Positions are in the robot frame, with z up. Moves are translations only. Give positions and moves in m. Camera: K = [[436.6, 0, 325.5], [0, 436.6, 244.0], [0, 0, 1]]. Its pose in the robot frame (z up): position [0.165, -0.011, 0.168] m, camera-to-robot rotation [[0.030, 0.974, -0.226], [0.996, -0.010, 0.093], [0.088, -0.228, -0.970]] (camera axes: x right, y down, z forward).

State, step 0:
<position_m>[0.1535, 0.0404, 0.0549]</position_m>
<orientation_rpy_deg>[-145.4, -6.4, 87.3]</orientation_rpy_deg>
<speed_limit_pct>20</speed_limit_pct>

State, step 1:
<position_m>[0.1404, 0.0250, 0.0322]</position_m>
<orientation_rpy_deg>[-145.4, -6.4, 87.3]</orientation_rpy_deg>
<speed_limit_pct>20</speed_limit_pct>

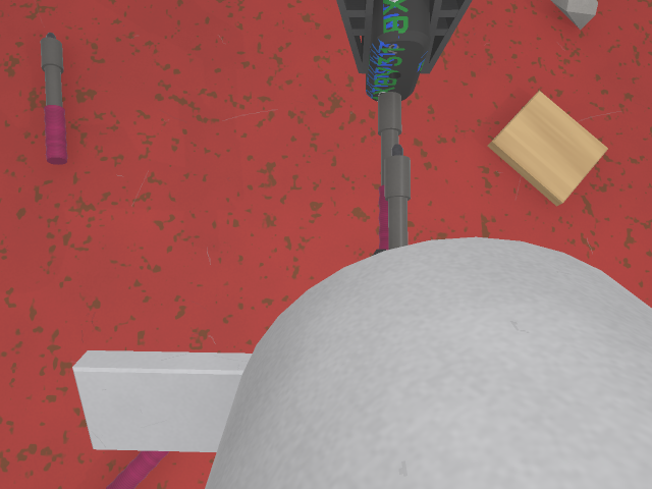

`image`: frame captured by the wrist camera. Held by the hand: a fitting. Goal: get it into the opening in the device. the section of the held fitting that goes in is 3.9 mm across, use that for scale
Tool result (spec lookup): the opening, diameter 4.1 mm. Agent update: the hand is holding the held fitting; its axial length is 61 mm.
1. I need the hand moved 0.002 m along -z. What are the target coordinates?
[0.1404, 0.0250, 0.0302]
